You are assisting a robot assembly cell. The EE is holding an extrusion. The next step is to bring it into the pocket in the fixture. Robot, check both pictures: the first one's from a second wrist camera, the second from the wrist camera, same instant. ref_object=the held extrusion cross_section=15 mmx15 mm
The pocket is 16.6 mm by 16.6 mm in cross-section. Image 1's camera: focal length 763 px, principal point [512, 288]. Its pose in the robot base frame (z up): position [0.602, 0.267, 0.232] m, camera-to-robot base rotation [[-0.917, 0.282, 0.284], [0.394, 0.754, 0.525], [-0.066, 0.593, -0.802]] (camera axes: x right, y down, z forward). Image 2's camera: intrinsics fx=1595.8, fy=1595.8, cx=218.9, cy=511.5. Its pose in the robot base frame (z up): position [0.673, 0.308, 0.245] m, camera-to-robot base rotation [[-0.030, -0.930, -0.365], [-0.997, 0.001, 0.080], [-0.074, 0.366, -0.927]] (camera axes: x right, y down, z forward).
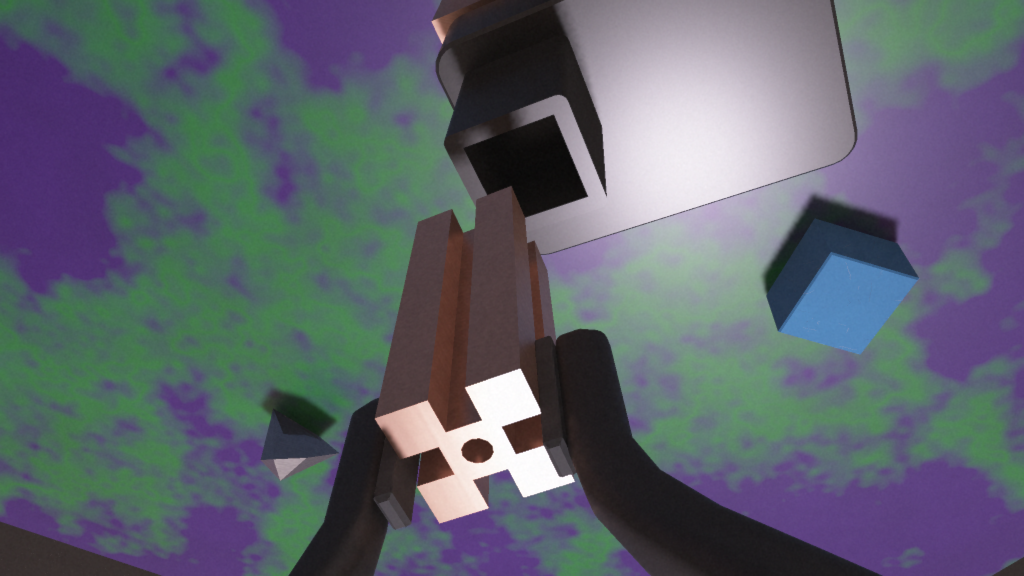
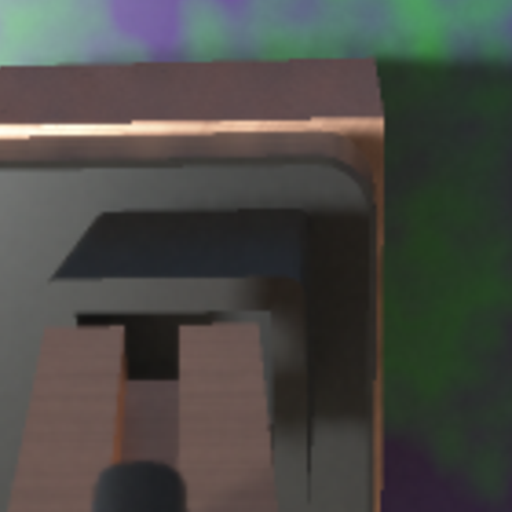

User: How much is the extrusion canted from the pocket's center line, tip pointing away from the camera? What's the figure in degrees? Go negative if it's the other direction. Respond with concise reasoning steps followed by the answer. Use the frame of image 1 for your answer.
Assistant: If it were straight, the extrusion would be seen about 34° from end-on
It's seen about 26° from end-on
Its tail end leans 34 - 26 = 8° nearer to the camera, so its tip points further from the camera
Answer: 8
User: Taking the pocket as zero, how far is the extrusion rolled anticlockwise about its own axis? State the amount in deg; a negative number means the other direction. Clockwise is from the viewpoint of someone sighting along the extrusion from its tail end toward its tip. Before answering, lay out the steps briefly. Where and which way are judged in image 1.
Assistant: Across its tip, its midline runs from [438, 263] to [529, 229]
Matched to the pocket, that would run from [439, 264] to [529, 228]
So it's rolled about 1° clockwise
Answer: -1
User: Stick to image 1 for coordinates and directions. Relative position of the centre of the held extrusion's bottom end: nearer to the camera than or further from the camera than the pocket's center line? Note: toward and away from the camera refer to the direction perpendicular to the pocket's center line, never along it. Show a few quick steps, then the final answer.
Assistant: Image 1: tip at [483, 246], pocket at [526, 172]
Image 2: tip at [155, 421], pocket at [176, 405]
Let g be the gap along the axis, d the offset away from image 1's camera, and s the offset to the right in image 1
s ≈ -5.2 mm
In image 1 it looks 11.7 mm out along the axis: 0.47 g + 0.88 d + 0.04 s = 11.7
In image 2 it looks -1.1 mm across the axis (right is positive): -0.98 d - 0.19 s = -1.1
Solving: g = 21.3 mm, d = 2.1 mm
Answer: Further
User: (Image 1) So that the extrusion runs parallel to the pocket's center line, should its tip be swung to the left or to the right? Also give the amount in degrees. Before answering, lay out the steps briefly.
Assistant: Tip at [483, 246]
30 mm back along its center line: [480, 357]
If it were straight, that would be at [460, 383]
The difference has a component of 16.9 px to the right
At about 8.41 px/mm, that's 16.9 / 8.41 = 2.0 mm
Its tail end leans asin(2.0 / 30) = 4° that way, so its tip points to the left
Answer: Right, 4°
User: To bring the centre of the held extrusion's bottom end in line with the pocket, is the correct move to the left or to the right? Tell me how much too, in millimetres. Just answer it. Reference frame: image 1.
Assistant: Right, 5.2 mm
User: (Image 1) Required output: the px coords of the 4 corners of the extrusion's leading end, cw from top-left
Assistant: [417, 221], [511, 186], [547, 270], [458, 302]
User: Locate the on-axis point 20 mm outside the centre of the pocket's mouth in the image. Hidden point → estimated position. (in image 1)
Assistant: [520, 234]
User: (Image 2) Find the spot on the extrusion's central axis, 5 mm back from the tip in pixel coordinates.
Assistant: [153, 453]
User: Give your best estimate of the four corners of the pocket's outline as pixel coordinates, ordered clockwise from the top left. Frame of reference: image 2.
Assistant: [75, 313], [270, 311], [274, 495], [87, 495]
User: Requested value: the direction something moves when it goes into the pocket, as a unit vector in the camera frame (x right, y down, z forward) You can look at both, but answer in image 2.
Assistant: [0.07, -0.37, 0.93]
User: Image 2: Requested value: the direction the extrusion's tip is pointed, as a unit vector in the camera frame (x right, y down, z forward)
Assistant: [-0.02, -0.48, 0.88]
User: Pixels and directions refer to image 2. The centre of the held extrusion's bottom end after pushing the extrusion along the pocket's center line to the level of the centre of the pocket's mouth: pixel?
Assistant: [183, 343]
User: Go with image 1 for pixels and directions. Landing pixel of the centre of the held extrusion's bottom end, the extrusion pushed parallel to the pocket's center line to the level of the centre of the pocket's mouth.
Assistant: [495, 179]
